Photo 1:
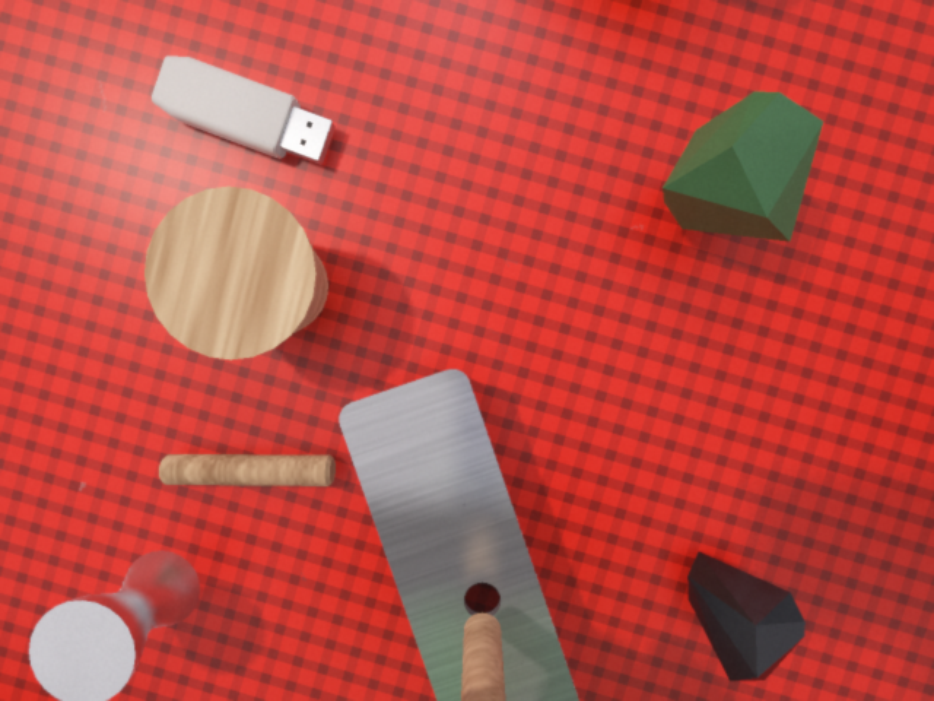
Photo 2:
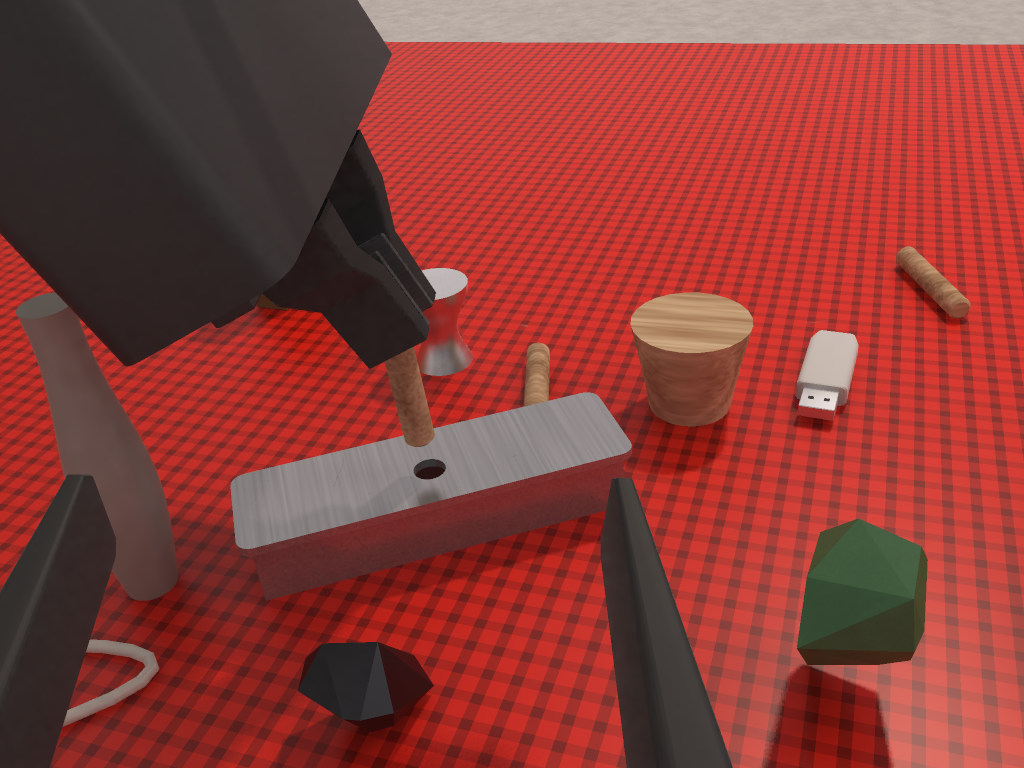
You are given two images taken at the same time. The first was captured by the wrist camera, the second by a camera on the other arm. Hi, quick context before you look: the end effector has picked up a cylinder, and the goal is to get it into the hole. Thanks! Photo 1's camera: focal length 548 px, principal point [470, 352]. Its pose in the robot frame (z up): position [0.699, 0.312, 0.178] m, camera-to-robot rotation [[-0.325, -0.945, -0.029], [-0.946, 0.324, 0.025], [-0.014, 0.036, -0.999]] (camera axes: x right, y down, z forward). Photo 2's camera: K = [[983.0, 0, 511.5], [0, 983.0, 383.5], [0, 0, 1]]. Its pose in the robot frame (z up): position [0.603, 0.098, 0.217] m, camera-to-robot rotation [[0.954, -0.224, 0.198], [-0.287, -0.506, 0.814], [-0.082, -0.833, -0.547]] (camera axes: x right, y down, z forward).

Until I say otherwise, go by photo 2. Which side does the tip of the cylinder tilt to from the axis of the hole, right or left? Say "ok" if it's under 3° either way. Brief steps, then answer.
Tip at [420, 440]
20 mm back along its center line: [406, 384]
If it were straight, that would be at [411, 383]
The difference has a component of 4.6 px left
At about 3.53 px/mm, that's 4.6 / 3.53 = 1.3 mm
Its tail end leans asin(1.3 / 20) = 4° that way, so its tip points right
=> Right
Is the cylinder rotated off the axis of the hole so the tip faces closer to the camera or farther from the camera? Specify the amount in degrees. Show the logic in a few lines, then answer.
Tip at [420, 440]
20 mm back along its center line: [406, 384]
If it were straight, that would be at [411, 383]
The difference has a component of 0.5 px farther from the camera
At about 1.88 px/mm, that's 0.5 / 1.88 = 0.3 mm
Its tail end leans asin(0.3 / 20) = 1° that way, so its tip points closer to the camera
=> Closer, 1°
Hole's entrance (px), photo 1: [482, 600]
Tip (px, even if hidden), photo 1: [482, 627]
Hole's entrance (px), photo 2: [429, 469]
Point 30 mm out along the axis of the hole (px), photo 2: [416, 386]
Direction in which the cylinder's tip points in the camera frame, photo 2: [0.15, 0.83, 0.54]
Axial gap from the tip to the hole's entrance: 10.9 mm
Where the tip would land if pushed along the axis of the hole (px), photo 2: [425, 469]
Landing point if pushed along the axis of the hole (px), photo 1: [482, 605]
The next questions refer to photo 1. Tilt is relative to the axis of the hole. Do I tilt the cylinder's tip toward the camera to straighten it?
No.
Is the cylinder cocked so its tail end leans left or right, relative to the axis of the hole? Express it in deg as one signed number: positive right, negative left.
0
